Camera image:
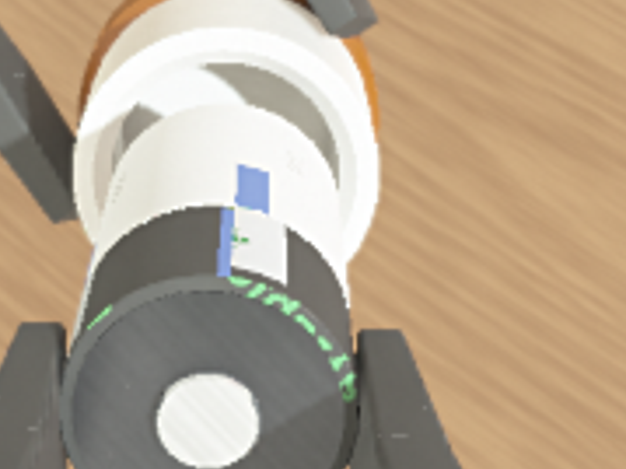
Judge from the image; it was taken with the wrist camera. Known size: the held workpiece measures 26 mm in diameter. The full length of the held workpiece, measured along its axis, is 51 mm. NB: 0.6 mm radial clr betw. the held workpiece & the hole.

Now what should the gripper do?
It's lined up and straight, so push it straight in.
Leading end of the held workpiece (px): [222, 214]
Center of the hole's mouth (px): [224, 179]
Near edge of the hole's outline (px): [231, 67]
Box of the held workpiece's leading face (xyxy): [107, 102, 339, 321]
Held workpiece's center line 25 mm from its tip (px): [216, 302]
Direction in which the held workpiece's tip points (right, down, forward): [0.04, -0.43, 0.90]
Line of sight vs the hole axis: 19°
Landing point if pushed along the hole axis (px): [224, 182]
